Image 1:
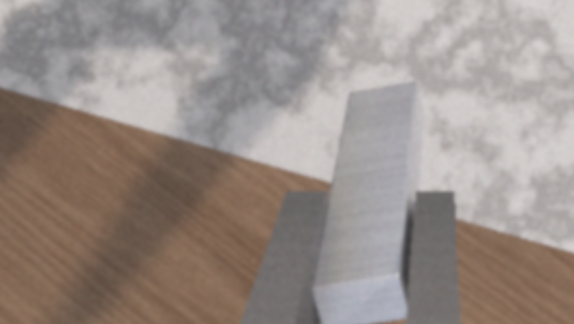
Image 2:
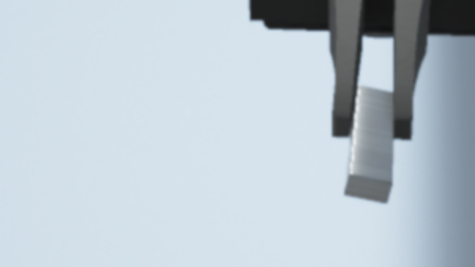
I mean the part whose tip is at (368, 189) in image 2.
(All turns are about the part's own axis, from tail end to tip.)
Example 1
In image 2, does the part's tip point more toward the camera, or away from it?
toward
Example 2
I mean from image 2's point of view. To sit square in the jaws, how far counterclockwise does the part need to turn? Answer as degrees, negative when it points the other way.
11.1
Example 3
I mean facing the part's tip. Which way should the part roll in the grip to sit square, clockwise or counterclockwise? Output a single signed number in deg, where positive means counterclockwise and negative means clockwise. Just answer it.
11.1
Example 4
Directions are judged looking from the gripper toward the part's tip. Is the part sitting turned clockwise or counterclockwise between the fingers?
counterclockwise
